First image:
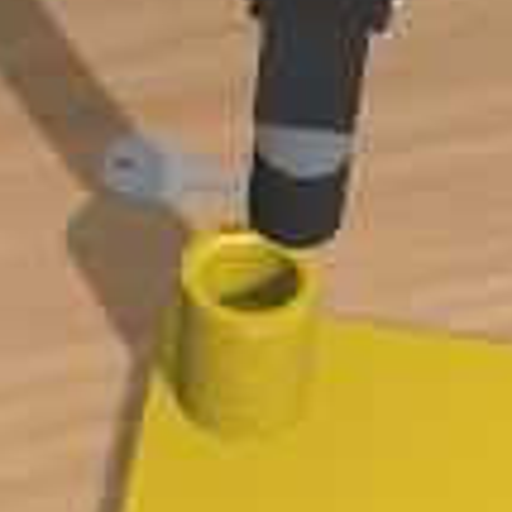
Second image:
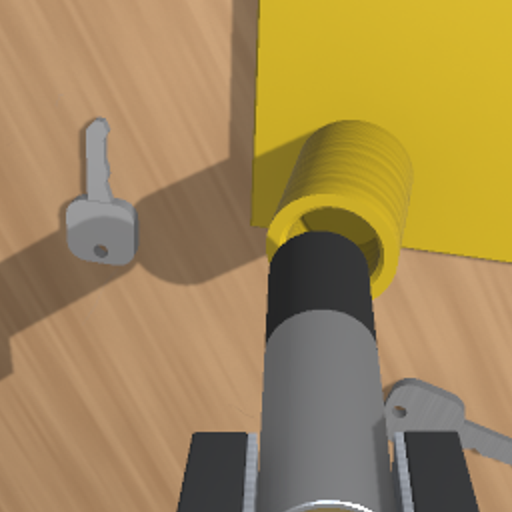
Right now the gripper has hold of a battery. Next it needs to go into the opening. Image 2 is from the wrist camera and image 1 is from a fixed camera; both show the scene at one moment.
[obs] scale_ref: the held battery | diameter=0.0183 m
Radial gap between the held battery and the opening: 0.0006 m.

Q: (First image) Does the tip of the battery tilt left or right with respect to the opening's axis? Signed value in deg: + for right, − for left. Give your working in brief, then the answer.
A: Tip at [294, 211]
20 mm back along its center line: [302, 151]
If it were straight, that would be at [301, 136]
The difference has a component of 1.8 px right
At about 5.4 px/mm, that's 1.8 / 5.4 = 0.3 mm
Its back end leans asin(0.3 / 20) = 1° that way, so its tip points left
Answer: -1
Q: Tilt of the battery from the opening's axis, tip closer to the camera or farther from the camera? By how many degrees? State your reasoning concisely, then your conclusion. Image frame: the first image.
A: Tip at [294, 211]
20 mm back along its center line: [302, 151]
If it were straight, that would be at [301, 136]
The difference has a component of 13.7 px closer to the camera
At about 3.67 px/mm, that's 13.7 / 3.67 = 3.7 mm
Its back end leans asin(3.7 / 20) = 11° that way, so its tip points farther from the camera
Answer: 11 deg farther
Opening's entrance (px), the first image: [249, 272]
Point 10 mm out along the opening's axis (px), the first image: [252, 236]
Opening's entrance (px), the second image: [331, 252]
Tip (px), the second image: [318, 272]
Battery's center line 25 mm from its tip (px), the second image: [321, 358]
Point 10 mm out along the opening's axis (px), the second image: [323, 280]
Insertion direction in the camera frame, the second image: [0.18, -0.40, 0.90]
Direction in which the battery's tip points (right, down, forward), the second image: [-0.01, -0.38, 0.92]
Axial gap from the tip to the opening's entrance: 18.8 mm
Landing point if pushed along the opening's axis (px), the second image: [334, 220]
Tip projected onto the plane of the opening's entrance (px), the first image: [288, 279]
